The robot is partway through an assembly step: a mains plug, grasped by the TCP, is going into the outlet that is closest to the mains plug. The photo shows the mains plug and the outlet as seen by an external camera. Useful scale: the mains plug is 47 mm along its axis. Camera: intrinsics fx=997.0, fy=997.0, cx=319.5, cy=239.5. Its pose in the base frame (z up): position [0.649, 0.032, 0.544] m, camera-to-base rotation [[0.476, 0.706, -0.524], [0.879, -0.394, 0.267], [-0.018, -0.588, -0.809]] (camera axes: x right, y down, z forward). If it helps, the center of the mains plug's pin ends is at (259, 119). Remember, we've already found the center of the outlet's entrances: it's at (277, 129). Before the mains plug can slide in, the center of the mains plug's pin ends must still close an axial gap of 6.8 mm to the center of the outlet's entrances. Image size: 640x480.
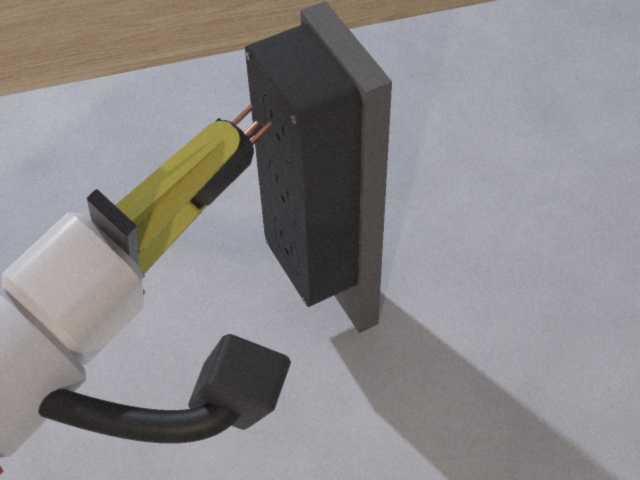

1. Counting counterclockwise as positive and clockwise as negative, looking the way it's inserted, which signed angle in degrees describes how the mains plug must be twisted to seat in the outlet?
23°

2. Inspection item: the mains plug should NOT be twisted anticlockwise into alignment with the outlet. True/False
False

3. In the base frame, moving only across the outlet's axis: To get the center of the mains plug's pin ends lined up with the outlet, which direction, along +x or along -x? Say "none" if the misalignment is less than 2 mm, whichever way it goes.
+x

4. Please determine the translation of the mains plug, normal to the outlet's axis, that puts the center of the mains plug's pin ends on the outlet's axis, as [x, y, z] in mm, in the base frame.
[5.3, 0.0, -5.6]

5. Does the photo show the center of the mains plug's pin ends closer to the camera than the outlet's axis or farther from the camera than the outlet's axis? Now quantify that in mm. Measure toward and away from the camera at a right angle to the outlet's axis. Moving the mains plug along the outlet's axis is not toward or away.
Closer, 0.8 mm

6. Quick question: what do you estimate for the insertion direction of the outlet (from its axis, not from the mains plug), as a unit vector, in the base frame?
[0.00, 1.00, 0.00]

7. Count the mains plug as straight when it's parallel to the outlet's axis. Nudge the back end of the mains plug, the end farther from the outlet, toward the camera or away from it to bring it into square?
Away from it

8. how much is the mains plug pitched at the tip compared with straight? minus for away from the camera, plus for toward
-6°

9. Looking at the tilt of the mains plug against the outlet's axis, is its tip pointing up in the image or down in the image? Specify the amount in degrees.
Up, 21 deg

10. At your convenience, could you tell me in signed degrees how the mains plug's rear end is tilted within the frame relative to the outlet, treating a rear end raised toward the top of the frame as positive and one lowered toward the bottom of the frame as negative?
-21°

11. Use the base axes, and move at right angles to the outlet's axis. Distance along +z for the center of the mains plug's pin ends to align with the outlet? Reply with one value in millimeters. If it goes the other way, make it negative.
-5.6

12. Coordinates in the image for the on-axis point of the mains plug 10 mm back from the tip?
(245, 133)

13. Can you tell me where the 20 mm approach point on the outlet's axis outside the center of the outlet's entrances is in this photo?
(241, 144)

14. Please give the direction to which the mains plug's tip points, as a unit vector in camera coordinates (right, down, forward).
[0.66, -0.69, 0.30]

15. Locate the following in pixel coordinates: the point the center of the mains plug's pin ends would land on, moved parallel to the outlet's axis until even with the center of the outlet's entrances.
(272, 114)

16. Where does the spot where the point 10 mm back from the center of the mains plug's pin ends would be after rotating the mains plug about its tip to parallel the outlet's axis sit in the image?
(241, 127)
